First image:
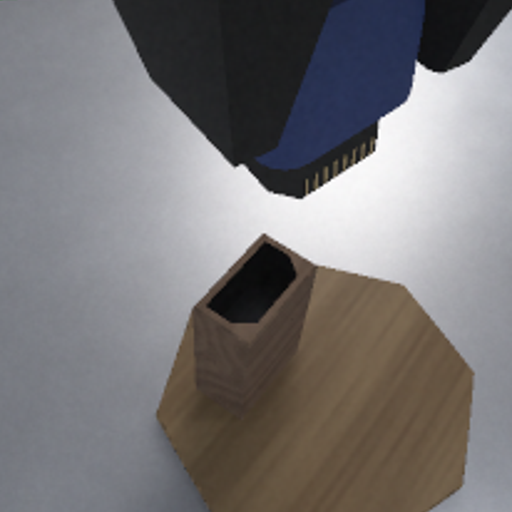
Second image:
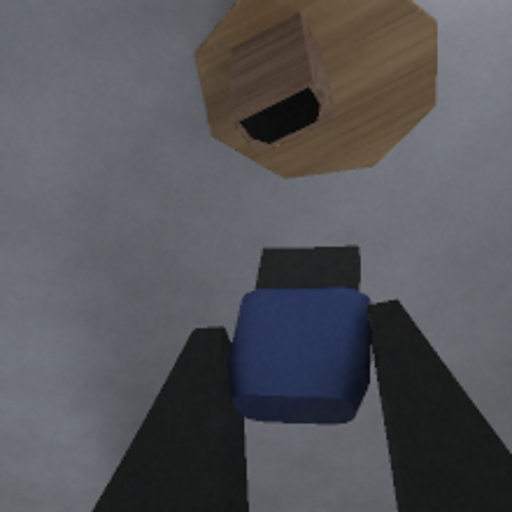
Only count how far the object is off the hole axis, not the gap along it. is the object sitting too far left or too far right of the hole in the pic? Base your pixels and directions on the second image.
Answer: too far right
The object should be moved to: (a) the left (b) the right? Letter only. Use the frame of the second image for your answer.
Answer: a
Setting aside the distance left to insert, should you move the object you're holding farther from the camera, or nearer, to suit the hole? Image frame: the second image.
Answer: Nearer
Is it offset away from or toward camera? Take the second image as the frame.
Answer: Away
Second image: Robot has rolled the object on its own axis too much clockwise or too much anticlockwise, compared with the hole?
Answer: clockwise
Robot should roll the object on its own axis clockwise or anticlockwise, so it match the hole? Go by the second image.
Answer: anticlockwise
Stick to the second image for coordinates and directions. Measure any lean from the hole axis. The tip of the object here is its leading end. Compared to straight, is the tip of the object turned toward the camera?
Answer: Yes
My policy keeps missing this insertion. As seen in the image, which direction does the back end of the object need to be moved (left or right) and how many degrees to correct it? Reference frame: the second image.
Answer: Right, 10 degrees
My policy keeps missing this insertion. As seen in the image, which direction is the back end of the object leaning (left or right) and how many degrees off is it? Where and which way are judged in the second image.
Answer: Left, 10 degrees
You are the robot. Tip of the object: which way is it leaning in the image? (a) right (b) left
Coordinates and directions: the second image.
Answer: a
